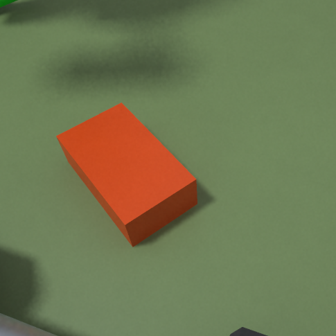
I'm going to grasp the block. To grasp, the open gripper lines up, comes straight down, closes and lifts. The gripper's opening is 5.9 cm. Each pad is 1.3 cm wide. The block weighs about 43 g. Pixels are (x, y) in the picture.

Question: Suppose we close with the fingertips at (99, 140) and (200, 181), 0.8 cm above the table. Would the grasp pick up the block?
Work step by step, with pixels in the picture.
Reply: Way in: a finger hits the block at (83, 122).
Answer: No.
